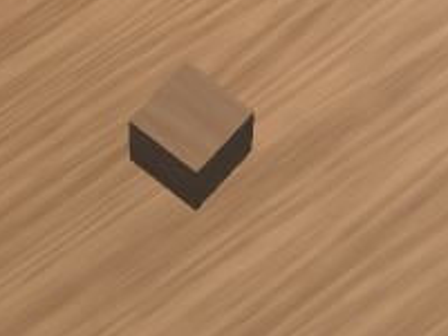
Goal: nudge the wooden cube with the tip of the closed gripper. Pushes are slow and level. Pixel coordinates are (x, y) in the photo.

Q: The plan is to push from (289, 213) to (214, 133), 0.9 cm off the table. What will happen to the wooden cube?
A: It slides, and turns counterclockwise by about 40° (seen from above).
